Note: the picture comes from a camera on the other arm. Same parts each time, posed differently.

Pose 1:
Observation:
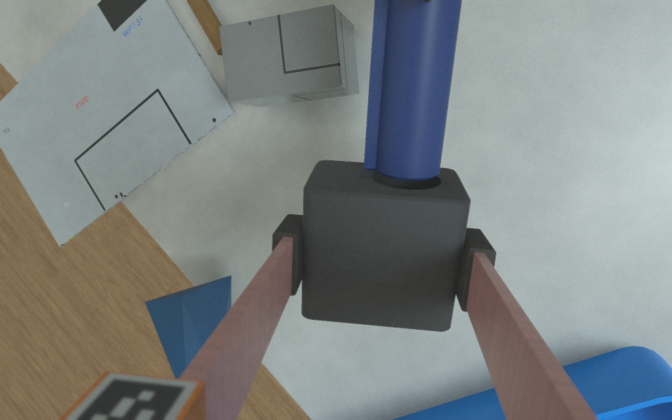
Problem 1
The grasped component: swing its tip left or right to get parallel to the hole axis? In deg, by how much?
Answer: 0 deg
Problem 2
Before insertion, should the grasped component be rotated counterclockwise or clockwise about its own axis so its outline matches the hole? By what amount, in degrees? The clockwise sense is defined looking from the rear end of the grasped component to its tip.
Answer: 0 deg
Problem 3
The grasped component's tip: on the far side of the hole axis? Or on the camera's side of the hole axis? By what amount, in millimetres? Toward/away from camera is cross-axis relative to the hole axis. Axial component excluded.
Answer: 0.0 mm
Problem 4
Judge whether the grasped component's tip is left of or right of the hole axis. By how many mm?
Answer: 0.0 mm
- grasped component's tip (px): (406, 171)
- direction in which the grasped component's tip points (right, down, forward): [-0.04, 0.93, 0.37]

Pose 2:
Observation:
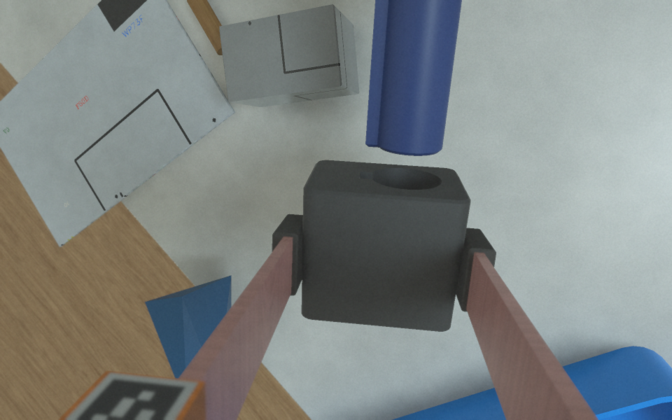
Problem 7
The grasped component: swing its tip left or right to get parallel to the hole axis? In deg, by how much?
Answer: 0 deg
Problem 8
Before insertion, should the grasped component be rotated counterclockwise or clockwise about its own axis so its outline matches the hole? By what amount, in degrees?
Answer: 0 deg
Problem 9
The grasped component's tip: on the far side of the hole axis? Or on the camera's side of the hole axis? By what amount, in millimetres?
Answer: 1.1 mm to the far side
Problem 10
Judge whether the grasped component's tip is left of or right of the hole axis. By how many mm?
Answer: 0.0 mm
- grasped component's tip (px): (408, 148)
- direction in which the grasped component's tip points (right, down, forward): [-0.04, 0.93, 0.37]

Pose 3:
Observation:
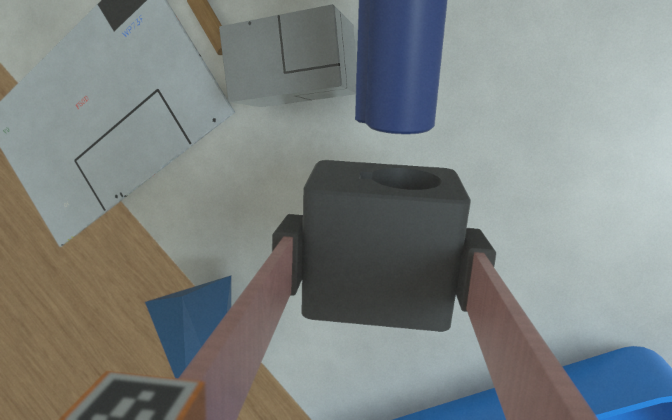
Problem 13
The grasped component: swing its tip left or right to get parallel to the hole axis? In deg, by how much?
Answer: 1 deg left
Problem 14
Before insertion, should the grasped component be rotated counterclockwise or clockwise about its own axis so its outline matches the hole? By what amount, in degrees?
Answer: 23 deg counterclockwise
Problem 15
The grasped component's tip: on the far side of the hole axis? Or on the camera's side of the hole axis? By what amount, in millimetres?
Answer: 4.5 mm to the camera's side
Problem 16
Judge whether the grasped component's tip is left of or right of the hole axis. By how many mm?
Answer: 4.0 mm left
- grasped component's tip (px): (399, 126)
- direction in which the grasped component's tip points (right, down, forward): [-0.02, 0.92, 0.40]

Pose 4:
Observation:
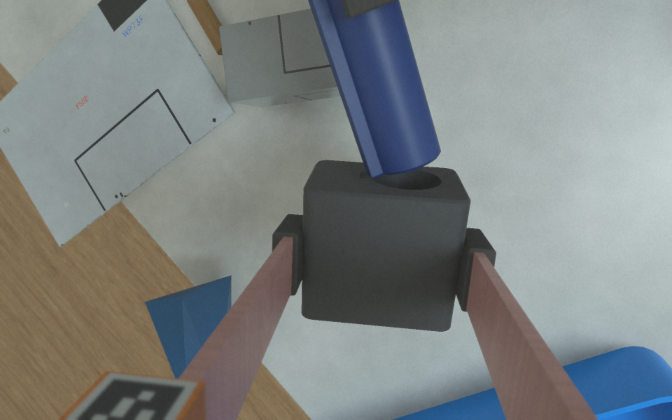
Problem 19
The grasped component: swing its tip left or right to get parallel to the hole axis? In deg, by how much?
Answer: 22 deg left
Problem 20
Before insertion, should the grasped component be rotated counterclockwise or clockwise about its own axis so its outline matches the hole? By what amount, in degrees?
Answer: 20 deg clockwise
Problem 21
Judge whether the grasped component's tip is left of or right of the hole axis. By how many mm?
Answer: 0.8 mm right
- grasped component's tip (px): (409, 162)
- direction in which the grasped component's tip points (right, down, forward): [0.33, 0.89, 0.31]
